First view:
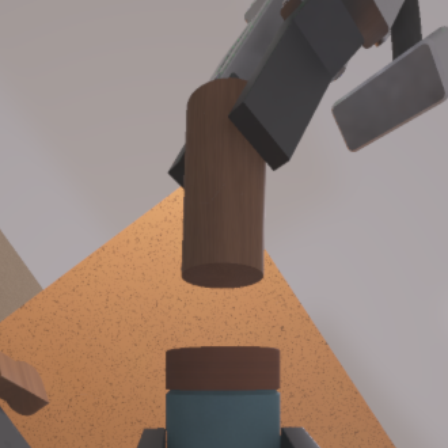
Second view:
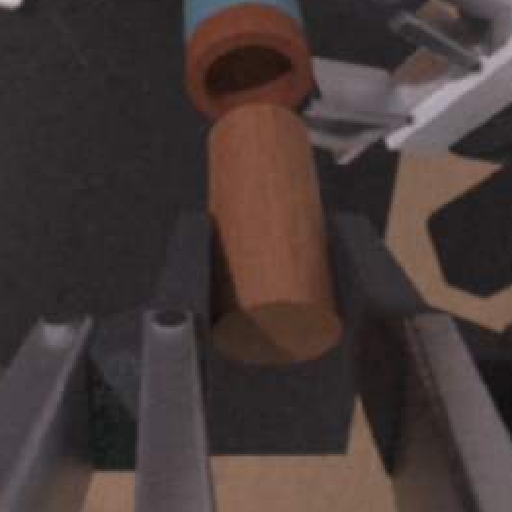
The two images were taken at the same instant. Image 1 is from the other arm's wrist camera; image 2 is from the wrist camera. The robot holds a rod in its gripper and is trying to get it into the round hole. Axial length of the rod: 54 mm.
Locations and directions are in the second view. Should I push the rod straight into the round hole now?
No. Tilt the rod's rear end 4 degrees farther from the camera, pivoting on its tip. Then slide it straight in.
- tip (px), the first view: (222, 277)
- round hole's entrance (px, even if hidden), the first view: (222, 350)
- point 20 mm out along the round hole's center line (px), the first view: (221, 285)
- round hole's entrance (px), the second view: (249, 81)
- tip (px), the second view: (258, 142)
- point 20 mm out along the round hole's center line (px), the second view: (257, 134)
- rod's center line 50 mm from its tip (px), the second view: (275, 318)
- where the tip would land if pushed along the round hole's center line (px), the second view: (250, 81)
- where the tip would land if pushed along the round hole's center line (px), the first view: (222, 350)
